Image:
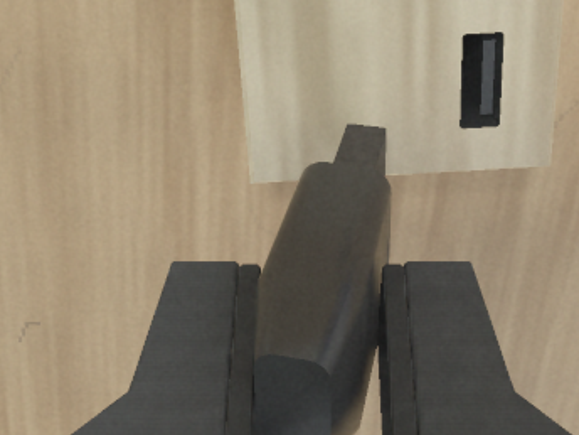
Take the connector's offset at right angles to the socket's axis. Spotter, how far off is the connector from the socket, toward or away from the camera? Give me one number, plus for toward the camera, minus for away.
-5 mm
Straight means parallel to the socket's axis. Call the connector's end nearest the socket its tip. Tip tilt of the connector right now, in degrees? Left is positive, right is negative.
-15°
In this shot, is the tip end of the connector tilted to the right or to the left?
It's tilted to the right.
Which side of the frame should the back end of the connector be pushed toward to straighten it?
Right
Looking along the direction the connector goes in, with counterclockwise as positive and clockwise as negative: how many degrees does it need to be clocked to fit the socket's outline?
2°
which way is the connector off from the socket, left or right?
left
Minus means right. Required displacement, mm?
-15 mm
